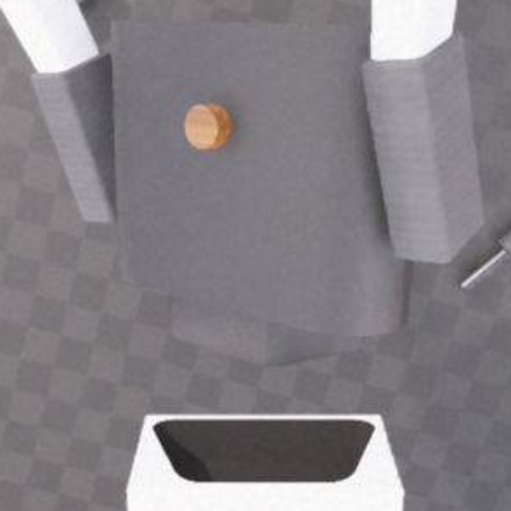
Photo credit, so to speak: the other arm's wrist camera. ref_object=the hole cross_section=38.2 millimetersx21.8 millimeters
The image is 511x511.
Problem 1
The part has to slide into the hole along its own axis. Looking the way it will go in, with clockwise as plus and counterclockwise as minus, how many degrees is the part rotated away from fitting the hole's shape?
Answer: +38.8°
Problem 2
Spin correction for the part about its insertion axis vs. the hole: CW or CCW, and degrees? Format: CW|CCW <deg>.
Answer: CCW 38.8
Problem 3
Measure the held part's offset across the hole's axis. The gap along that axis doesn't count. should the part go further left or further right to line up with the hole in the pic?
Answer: further right
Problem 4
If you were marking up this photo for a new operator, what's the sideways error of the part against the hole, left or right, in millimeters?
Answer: Left, 2 mm
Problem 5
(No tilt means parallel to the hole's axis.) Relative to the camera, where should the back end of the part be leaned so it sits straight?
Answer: Toward the camera
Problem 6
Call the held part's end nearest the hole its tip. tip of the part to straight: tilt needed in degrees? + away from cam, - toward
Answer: +1.6°
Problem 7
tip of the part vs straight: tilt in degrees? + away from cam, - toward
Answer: -1.6°
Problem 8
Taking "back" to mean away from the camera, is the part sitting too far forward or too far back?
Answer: too far back
